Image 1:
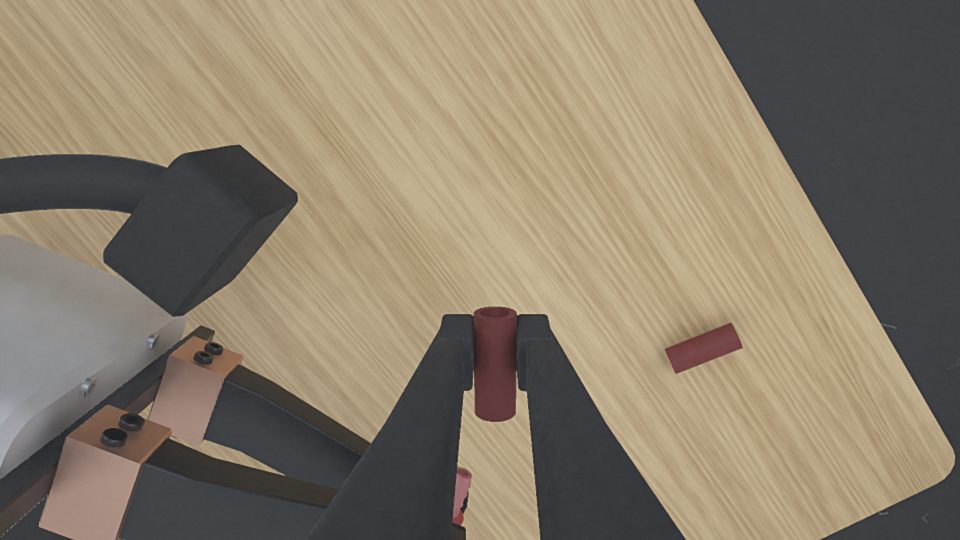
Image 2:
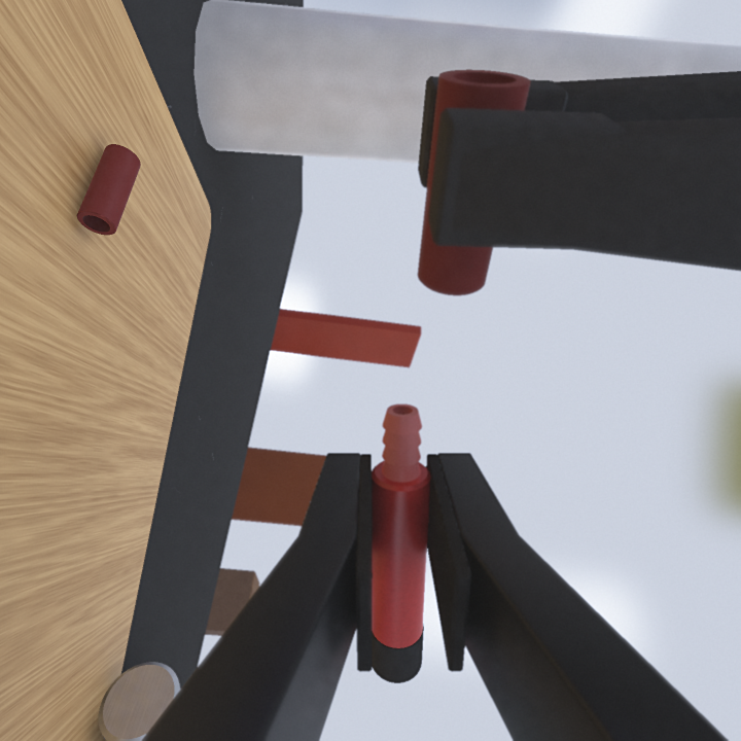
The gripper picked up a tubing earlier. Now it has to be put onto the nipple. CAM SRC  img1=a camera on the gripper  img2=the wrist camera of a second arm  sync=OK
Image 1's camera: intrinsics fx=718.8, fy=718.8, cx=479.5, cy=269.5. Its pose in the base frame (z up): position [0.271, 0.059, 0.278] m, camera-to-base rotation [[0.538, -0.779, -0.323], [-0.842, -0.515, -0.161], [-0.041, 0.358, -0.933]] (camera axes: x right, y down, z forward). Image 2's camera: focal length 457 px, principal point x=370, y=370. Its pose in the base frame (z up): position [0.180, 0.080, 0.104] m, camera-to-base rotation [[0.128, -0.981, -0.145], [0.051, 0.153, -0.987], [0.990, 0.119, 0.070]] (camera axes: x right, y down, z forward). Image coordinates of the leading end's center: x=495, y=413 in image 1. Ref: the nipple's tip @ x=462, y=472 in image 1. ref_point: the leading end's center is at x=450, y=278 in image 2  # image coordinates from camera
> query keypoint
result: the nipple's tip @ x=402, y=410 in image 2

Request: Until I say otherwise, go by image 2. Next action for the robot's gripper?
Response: Swing the tubing's tail end 4.3° to the left and 21.5° further from the camera, pivoting on its leading end. Move the tubing 7 mm to the left and 1 mm nearer to the camera. Then guide it straight on.
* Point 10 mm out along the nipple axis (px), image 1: x=476, y=441
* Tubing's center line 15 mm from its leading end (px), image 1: x=495, y=358
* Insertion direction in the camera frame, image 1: [-0.37, 0.90, 0.22]
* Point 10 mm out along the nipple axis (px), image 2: x=404, y=354
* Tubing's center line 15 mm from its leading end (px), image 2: x=467, y=180
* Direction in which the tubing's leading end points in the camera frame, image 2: [-0.03, 0.75, 0.67]
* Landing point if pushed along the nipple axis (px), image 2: x=443, y=408
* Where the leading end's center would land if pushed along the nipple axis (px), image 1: x=463, y=487
